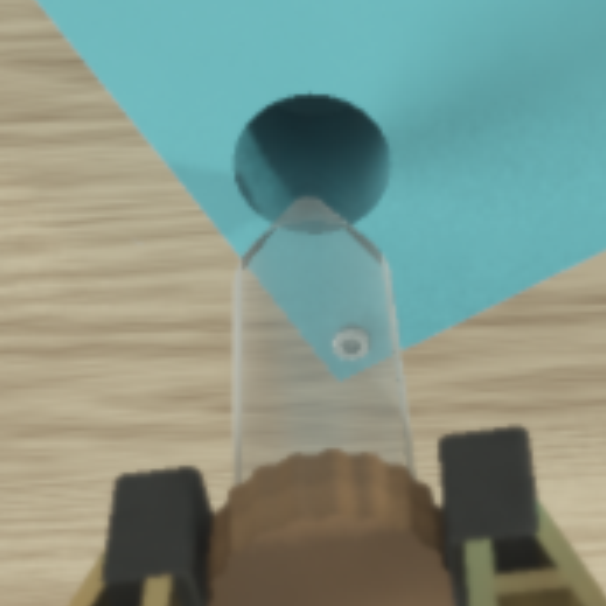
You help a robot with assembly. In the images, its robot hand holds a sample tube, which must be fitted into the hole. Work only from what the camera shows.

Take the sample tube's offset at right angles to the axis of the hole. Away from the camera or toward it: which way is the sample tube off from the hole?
away
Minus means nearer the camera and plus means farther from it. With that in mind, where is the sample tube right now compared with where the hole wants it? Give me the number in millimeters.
+3.4 mm
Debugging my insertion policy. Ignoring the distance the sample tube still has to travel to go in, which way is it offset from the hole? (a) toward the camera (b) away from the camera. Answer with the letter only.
b
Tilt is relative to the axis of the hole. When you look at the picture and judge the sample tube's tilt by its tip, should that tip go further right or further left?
The tip should go further right.
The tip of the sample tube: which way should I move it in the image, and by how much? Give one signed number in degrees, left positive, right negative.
-2.5°
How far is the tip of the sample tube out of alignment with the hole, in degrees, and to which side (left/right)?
2.5 degrees, left
